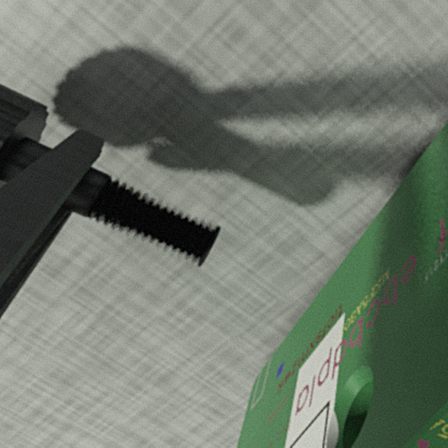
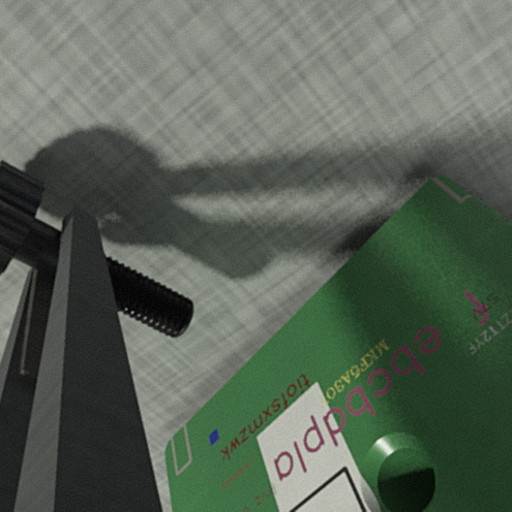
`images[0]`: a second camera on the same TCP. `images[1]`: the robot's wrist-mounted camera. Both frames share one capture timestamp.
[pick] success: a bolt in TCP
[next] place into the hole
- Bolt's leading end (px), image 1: (210,246)
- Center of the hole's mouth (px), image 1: (349,411)
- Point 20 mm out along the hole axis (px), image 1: (240,367)
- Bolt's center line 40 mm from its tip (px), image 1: (25,163)
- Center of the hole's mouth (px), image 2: (397,477)
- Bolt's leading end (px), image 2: (181,318)
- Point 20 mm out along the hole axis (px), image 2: (311,434)
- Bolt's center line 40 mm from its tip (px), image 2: (26,238)
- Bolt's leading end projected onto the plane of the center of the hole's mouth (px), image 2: (283,372)
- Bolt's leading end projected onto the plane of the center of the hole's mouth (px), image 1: (332,302)

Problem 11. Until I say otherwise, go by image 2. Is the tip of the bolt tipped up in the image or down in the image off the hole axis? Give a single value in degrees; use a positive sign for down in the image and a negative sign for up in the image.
0

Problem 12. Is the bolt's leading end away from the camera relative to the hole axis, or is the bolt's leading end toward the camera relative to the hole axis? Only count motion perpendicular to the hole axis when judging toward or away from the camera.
Away

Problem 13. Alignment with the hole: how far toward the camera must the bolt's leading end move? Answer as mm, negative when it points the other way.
+38.9
